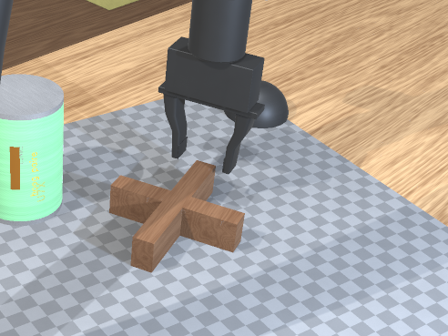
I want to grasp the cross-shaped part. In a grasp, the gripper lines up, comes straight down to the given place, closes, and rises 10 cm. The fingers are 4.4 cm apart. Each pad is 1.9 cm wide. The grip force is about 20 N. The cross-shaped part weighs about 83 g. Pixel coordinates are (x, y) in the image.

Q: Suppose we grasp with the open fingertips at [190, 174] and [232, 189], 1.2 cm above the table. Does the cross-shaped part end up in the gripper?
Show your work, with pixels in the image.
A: Way in: clear.
The fingers overlap it by 1.7 cm from their tips.
Width at the pads: 1.8 cm
Once gripped, the pads press on it head-on.
Weight: about 83 g
Center of mass: [175, 213], 6.6 cm horizontally from the middle of where it's gripped
The pads can hold that.
Answer: Yes
